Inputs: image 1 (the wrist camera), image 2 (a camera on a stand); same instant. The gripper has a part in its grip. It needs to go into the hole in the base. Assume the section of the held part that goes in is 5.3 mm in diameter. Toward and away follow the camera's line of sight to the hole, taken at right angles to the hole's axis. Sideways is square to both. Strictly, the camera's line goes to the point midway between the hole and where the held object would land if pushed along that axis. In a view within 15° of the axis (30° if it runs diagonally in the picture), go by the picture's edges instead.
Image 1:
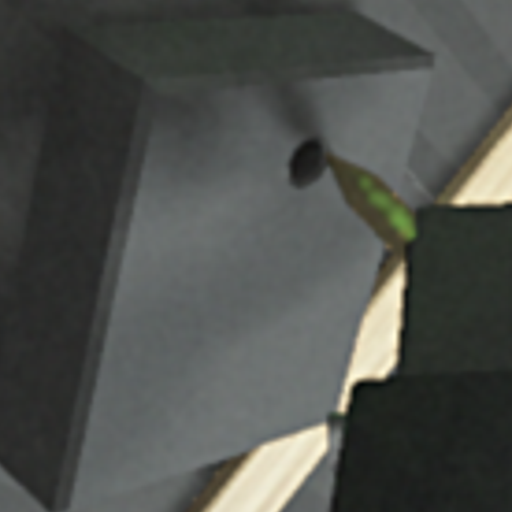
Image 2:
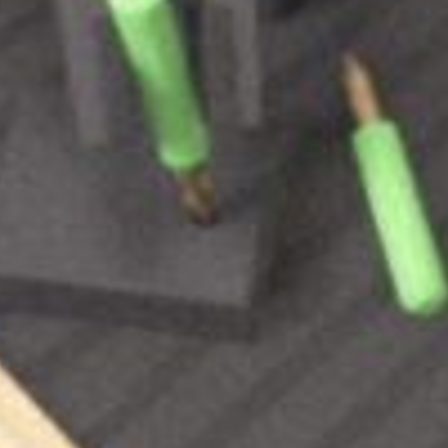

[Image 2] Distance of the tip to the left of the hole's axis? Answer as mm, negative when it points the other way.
-0.1

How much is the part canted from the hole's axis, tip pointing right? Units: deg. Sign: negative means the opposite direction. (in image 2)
+7

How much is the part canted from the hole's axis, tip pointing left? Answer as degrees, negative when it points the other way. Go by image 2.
-7

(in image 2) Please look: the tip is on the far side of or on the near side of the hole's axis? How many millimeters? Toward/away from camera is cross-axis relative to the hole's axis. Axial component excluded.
near side, 2.7 mm

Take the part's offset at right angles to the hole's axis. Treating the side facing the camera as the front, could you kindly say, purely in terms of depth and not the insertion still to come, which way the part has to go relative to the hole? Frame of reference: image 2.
Toward the back

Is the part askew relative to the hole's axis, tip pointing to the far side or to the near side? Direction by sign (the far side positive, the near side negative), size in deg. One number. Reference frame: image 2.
-7

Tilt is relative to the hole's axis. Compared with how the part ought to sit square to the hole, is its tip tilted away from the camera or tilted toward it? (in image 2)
Toward it
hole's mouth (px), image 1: [309, 162]
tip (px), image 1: [326, 154]
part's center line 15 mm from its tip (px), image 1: [396, 224]
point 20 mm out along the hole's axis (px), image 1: [420, 234]
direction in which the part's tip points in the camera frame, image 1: [-0.64, -0.56, 0.53]
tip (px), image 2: [208, 222]
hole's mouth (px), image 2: [206, 212]
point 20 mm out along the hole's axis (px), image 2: [199, 156]
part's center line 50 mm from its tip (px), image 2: [155, 52]
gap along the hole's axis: 0.2 mm
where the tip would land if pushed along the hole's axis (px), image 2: [208, 223]
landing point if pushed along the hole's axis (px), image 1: [325, 153]

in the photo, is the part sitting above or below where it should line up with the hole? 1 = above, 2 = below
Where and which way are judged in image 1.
1

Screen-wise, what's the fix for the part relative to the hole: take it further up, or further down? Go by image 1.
Take it further down on the screen.
